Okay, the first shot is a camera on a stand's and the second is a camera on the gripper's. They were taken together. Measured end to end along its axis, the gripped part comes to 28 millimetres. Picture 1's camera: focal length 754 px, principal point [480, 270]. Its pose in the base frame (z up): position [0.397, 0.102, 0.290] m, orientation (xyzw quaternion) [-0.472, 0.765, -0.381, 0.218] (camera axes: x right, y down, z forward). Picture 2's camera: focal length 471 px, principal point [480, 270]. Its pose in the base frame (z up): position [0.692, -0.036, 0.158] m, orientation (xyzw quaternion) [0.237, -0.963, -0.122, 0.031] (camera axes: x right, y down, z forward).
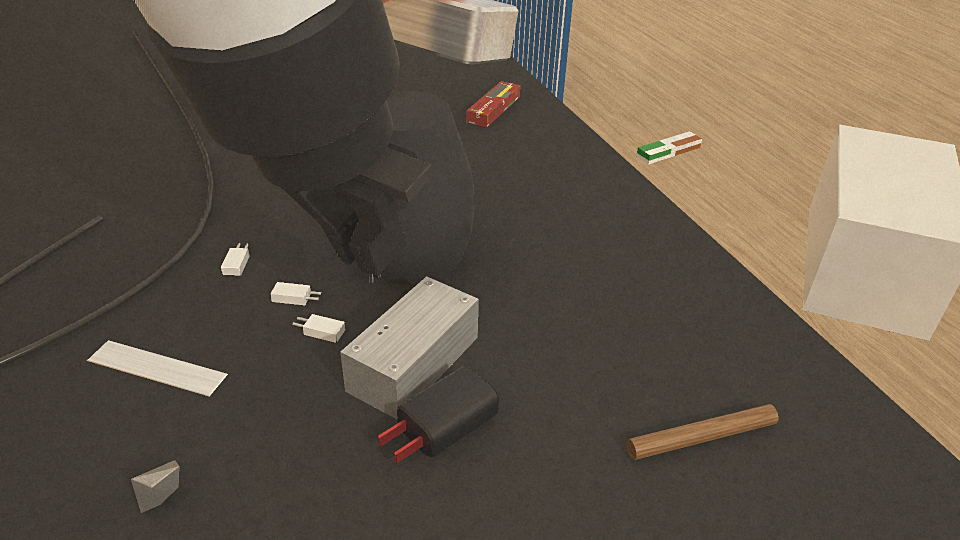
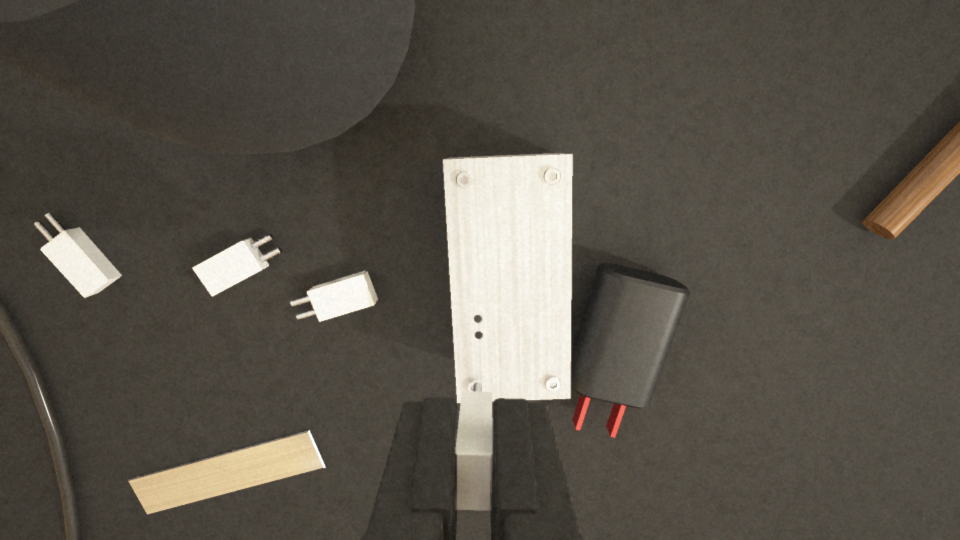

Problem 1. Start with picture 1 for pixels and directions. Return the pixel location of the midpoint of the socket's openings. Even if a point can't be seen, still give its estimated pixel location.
[382, 329]

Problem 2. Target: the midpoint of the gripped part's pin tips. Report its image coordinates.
[375, 278]

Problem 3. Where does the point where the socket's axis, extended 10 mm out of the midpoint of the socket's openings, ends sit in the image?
[381, 315]

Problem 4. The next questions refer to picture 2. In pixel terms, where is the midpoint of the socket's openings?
[478, 327]

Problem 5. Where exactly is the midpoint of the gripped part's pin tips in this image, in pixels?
[477, 396]

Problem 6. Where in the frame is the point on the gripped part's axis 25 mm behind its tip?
[474, 471]

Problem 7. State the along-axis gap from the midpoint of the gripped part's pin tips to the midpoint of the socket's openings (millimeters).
35 mm

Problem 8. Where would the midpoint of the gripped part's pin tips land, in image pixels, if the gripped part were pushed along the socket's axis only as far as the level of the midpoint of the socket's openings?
[477, 335]

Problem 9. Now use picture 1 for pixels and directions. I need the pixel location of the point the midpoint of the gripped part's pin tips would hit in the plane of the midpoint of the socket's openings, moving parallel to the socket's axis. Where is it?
[379, 332]

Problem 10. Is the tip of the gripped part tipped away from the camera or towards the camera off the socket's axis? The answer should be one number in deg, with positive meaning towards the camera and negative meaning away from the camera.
1

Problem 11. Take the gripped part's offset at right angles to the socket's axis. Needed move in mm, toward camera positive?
-2 mm

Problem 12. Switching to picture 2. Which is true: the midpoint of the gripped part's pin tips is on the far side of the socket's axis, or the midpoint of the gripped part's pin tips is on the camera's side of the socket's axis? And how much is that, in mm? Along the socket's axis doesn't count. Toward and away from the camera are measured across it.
Far side, 3 mm

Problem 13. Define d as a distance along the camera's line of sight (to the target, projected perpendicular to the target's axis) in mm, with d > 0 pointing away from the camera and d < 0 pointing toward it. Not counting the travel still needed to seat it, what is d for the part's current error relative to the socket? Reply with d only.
3
